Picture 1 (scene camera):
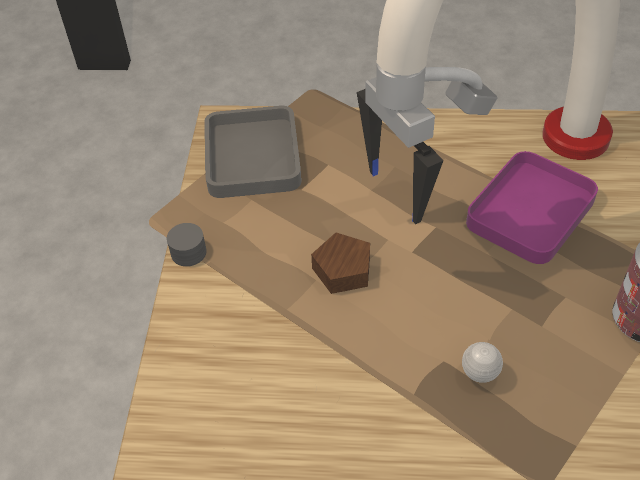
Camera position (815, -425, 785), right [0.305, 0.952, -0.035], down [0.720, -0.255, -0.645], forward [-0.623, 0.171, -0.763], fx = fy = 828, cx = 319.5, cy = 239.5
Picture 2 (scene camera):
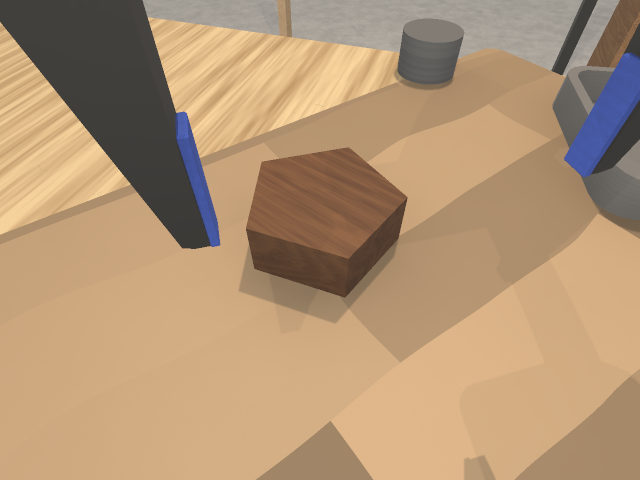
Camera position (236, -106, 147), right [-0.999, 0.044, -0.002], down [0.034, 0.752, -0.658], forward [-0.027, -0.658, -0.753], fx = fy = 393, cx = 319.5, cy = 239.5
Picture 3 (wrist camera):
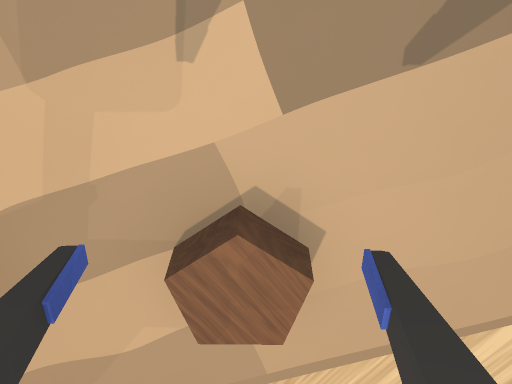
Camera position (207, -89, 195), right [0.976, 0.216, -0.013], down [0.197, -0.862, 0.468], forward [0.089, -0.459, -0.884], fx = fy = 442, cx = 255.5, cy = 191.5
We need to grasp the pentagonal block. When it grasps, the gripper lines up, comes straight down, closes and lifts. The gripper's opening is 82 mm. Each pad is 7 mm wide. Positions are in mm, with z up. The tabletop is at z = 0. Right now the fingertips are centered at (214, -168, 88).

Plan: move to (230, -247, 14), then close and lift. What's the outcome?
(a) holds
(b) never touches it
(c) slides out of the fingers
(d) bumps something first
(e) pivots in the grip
a
